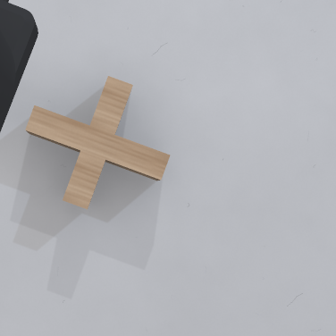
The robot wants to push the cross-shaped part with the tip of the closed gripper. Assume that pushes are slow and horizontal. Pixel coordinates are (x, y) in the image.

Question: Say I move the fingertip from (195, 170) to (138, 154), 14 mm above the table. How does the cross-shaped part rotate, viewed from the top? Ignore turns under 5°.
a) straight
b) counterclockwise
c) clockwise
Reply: a
